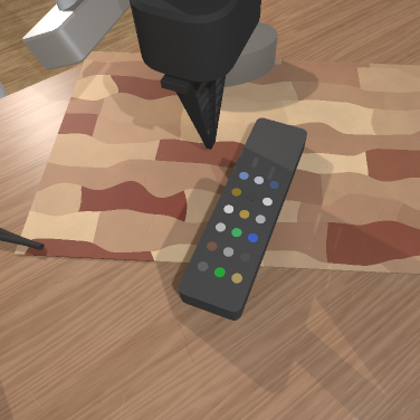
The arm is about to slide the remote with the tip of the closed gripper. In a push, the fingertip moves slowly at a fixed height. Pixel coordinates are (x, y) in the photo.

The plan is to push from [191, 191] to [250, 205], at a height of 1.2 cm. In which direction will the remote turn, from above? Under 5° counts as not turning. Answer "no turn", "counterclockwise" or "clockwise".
no turn
